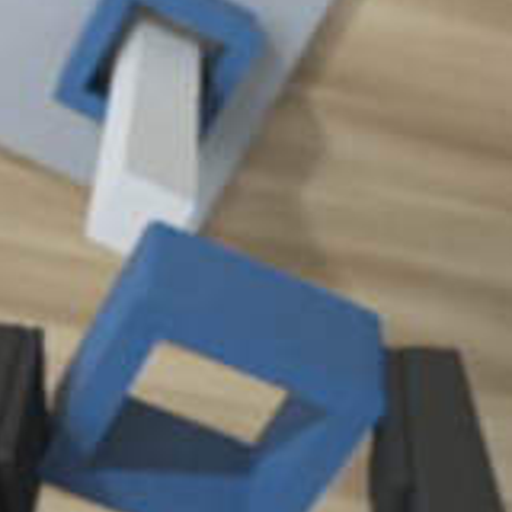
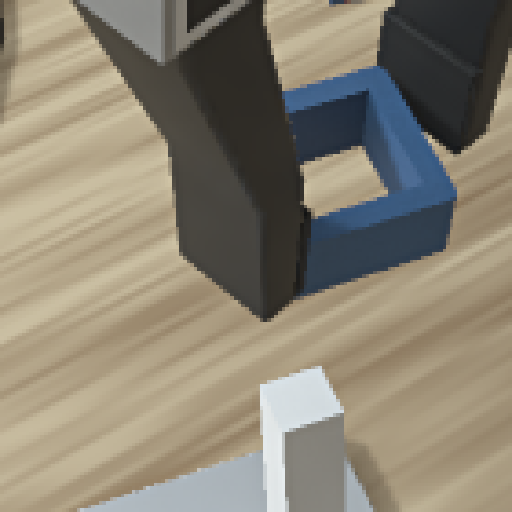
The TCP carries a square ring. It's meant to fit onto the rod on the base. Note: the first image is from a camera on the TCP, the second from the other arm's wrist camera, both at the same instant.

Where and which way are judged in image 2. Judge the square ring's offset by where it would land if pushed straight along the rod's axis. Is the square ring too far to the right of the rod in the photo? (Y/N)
Y
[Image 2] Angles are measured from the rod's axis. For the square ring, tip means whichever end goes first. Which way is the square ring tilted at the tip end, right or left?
Left
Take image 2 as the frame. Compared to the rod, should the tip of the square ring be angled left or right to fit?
Right.
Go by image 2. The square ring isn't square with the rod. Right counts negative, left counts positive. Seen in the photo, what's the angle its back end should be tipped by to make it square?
4°
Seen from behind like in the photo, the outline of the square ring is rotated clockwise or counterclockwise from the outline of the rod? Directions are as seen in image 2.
counterclockwise
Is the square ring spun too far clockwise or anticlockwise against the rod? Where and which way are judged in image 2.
anticlockwise
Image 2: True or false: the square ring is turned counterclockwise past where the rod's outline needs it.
True
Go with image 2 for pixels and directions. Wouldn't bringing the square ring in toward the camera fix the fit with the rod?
Yes
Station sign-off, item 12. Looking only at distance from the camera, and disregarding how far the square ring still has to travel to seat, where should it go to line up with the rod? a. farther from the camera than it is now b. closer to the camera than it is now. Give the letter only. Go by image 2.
b
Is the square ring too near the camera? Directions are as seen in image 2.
No
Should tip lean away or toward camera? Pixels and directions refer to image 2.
toward
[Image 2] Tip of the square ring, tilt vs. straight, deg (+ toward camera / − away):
-8°
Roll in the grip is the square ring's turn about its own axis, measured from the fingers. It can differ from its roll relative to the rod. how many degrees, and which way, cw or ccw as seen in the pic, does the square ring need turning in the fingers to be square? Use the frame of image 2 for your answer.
24° ccw
